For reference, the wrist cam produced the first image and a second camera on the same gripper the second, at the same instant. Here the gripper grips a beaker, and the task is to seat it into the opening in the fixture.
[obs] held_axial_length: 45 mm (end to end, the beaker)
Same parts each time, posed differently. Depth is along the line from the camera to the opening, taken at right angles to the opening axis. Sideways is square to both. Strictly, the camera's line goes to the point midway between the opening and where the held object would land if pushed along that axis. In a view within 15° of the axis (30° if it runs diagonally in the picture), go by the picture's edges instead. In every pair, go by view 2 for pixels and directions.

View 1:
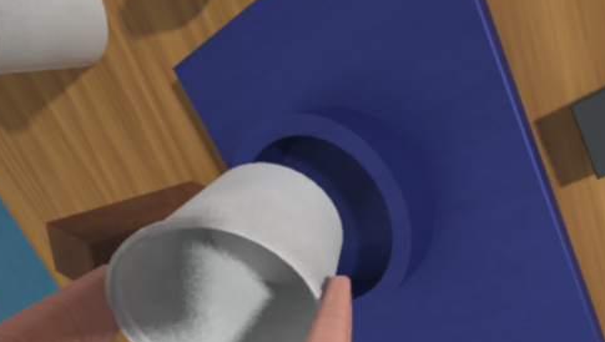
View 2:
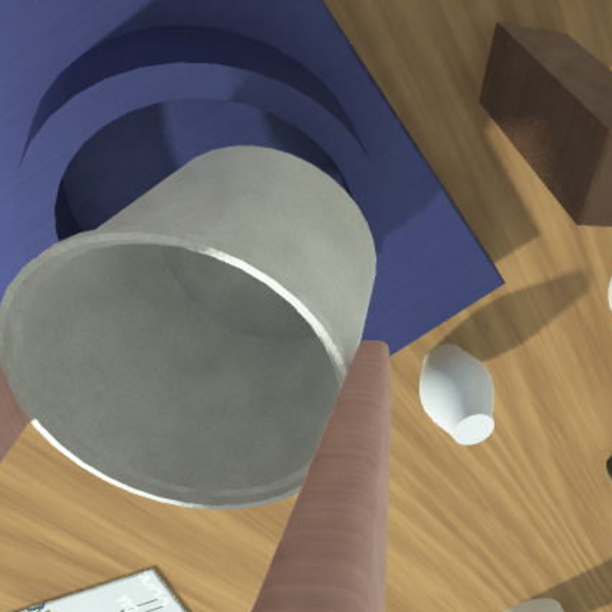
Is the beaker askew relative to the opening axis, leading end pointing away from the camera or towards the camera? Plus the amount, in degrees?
away, 6°
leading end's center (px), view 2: (268, 252)
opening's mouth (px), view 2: (218, 235)
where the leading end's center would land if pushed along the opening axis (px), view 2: (263, 228)

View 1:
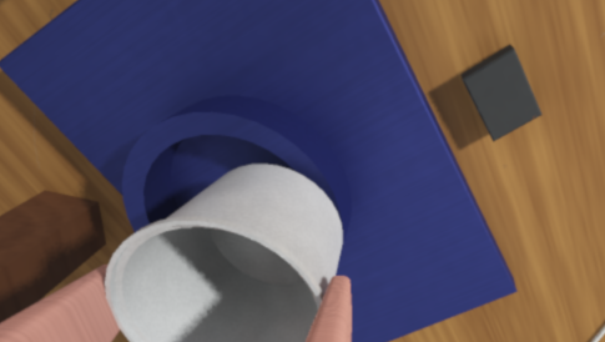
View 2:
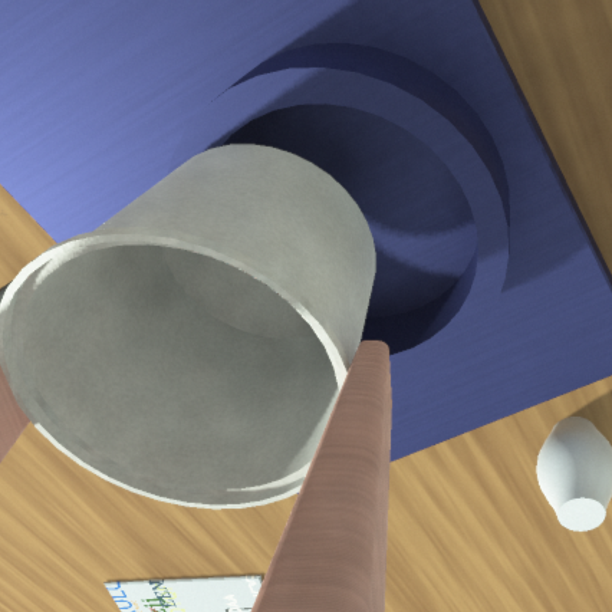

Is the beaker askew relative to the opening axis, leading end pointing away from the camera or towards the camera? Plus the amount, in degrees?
0°
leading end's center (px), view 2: (267, 250)
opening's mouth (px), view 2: (339, 245)
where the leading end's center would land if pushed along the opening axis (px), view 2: (272, 242)

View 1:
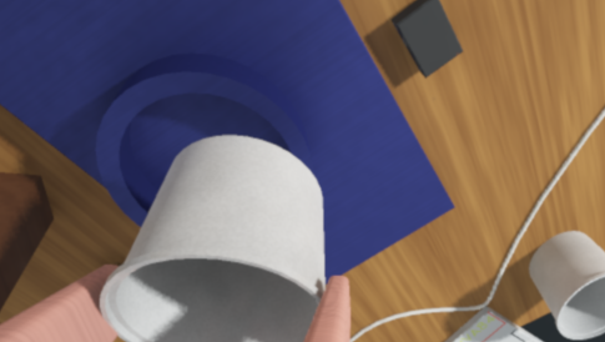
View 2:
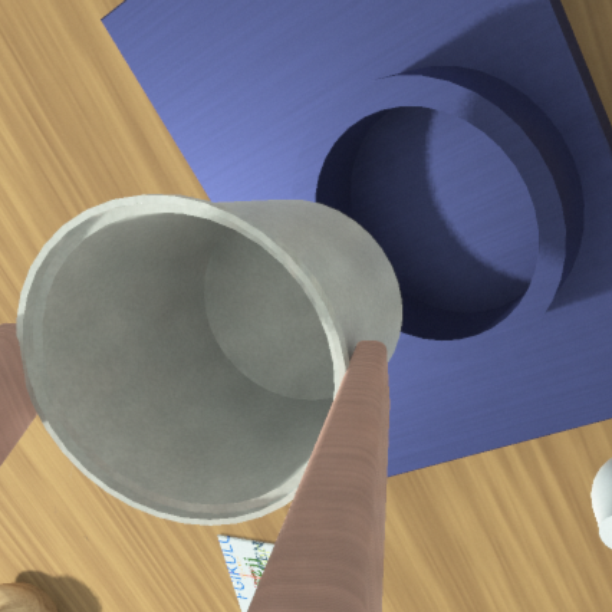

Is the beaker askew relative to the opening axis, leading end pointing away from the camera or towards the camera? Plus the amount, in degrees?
away, 15°
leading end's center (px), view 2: (300, 305)
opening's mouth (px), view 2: (422, 232)
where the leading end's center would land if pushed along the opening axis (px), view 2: (371, 255)

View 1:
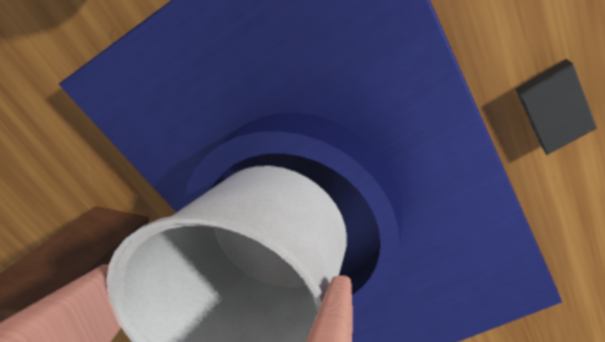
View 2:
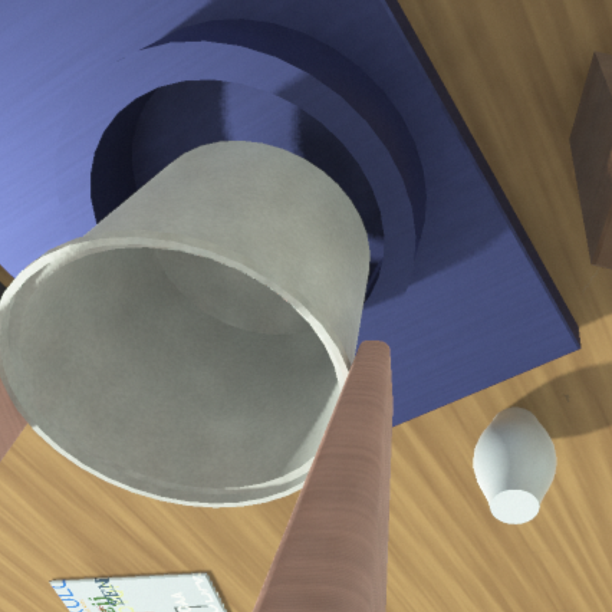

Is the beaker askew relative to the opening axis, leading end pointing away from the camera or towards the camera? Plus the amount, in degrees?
0°
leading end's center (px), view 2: (260, 246)
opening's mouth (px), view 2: (240, 228)
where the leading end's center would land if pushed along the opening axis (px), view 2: (262, 243)
